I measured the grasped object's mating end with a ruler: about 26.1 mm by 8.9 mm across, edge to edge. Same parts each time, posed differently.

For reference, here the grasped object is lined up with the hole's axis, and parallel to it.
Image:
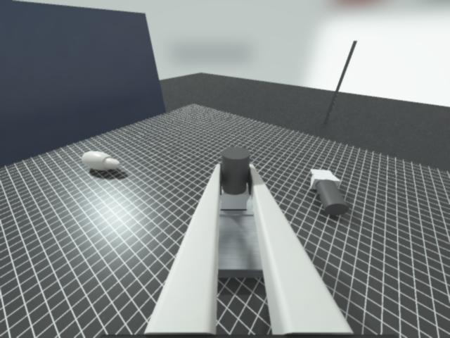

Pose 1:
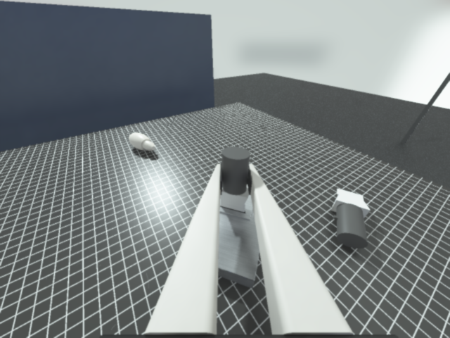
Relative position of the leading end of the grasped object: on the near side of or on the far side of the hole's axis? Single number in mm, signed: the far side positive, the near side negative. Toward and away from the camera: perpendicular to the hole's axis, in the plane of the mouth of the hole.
0.1

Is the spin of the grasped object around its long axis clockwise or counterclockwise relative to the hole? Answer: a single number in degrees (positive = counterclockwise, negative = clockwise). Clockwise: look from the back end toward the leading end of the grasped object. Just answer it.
0

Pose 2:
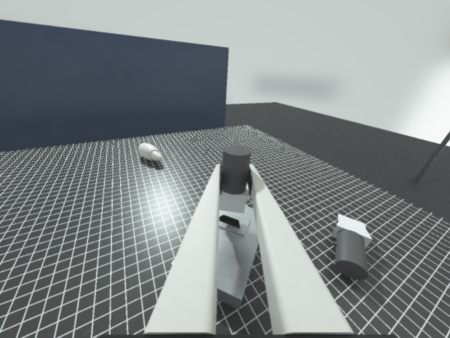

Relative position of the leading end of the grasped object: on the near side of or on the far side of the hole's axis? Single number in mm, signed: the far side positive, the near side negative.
5.0

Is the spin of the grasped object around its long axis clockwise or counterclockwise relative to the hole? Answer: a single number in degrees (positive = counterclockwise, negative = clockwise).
16

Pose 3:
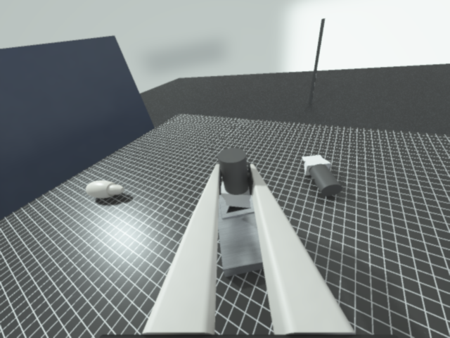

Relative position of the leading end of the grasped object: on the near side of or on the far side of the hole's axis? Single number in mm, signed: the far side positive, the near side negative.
-5.0

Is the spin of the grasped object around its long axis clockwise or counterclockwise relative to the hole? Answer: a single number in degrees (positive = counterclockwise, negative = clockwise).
-21

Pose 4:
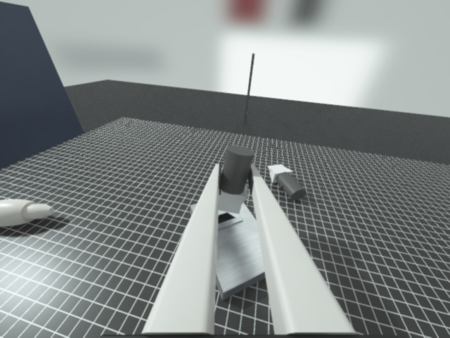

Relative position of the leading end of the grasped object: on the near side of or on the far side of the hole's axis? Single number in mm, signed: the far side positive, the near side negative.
2.6

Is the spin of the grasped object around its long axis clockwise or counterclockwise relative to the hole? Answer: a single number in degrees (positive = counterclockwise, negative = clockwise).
-30
